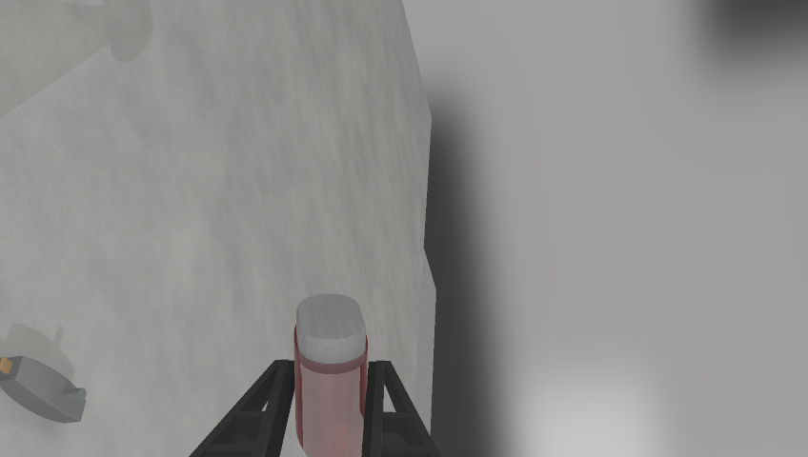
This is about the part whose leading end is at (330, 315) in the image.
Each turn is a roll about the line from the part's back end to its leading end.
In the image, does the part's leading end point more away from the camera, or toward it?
Toward
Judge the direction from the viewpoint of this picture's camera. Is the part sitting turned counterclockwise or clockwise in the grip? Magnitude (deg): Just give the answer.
Counterclockwise, 11°
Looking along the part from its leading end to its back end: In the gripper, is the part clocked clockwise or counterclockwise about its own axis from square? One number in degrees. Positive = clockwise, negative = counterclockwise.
-11
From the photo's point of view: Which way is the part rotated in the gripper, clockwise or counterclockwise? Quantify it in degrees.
Counterclockwise, 11°
